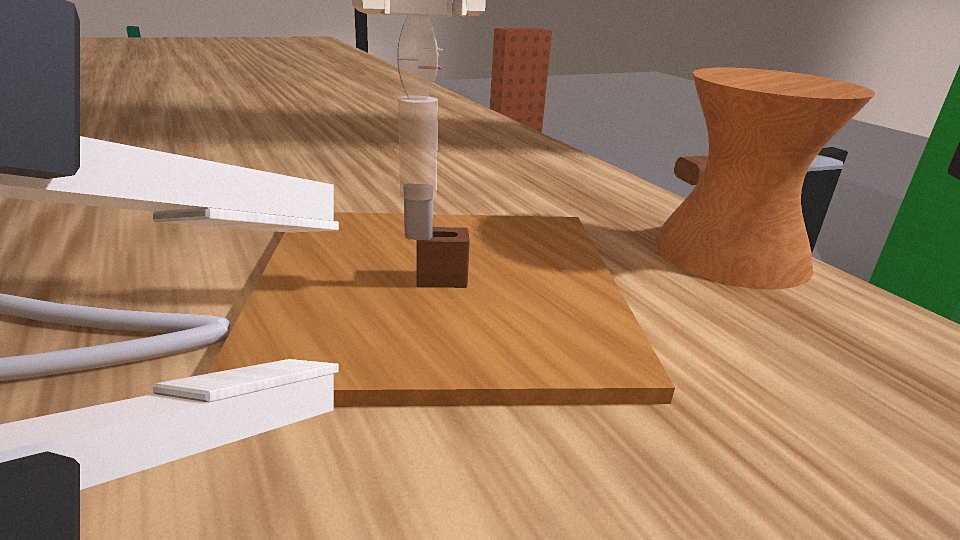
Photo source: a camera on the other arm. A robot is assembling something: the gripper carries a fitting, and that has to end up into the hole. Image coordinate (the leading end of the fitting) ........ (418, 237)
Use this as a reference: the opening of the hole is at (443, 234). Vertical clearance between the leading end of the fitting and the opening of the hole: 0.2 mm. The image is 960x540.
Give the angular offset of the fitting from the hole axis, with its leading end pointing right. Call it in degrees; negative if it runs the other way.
0
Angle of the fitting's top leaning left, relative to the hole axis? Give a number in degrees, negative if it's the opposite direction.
0
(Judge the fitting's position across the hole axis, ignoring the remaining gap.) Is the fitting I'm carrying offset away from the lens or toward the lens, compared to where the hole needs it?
It's offset toward the lens.
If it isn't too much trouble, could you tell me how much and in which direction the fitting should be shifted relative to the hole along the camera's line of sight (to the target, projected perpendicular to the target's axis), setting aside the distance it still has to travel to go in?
3.6 mm away from the camera
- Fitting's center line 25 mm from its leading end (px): (418, 164)
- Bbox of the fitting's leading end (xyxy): [405, 235, 430, 240]
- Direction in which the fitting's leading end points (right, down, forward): [-0.05, 0.89, 0.46]
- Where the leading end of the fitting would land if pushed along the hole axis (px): (418, 238)
